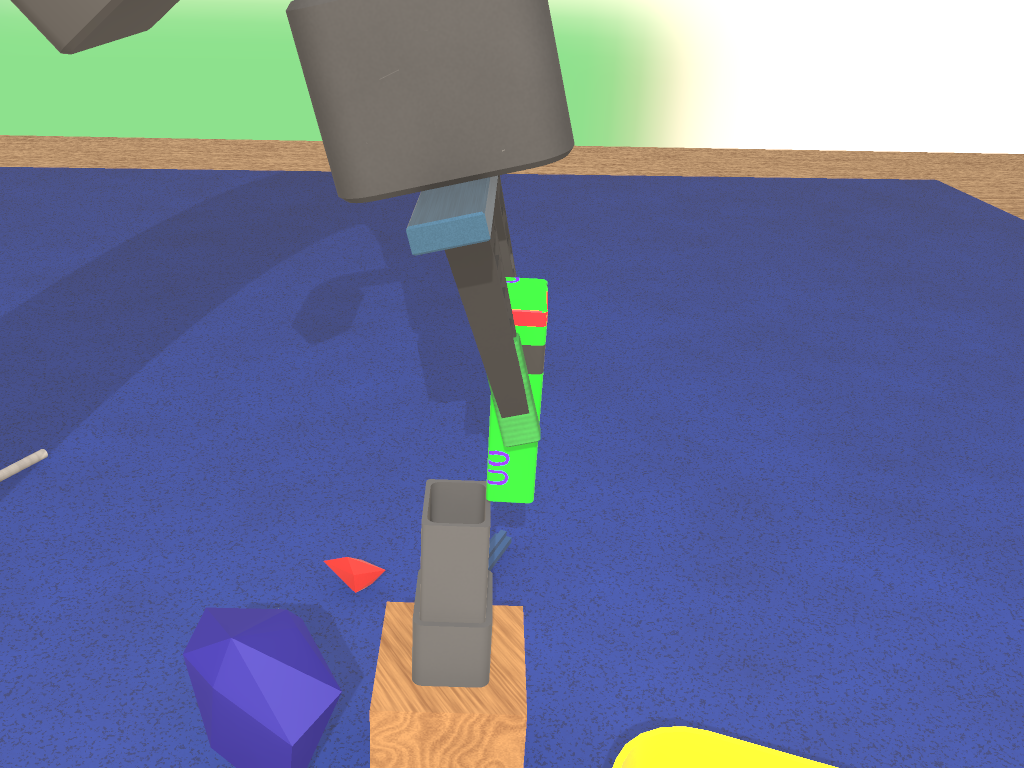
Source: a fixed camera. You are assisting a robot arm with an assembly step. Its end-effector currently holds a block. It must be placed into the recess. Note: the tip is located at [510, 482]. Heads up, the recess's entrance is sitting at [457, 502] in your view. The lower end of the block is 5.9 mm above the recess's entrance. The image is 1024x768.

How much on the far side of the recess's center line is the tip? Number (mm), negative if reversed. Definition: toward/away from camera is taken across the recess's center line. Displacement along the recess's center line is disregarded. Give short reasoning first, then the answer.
Tip at [510, 482], recess at [457, 502]
Gap along the axis ≈ 5.9 mm
Pushed straight in, it lands at [509, 500]
Its miss has a component of 4.6 px further from the camera
Scale that way ≈ 1.79 px/mm
Offset = 4.6 / 1.79 = 2.6 mm
Answer: +2.6
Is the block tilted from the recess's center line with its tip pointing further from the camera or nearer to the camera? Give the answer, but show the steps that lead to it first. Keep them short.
If it were straight, the block would be seen about 60° from end-on
It's seen about 54° from end-on
Its upper end leans 60 - 54 = 6° nearer to the camera, so its tip points further from the camera
Answer: Further
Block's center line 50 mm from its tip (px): [519, 327]
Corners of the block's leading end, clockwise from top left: [488, 461], [533, 463], [533, 504], [485, 501]
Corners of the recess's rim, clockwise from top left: [431, 481], [486, 483], [485, 524], [426, 522]
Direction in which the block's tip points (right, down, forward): [-0.05, 0.86, 0.50]
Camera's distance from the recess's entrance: 30.3 cm
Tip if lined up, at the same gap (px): [457, 484]
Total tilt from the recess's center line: 6 degrees
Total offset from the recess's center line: 15.2 mm
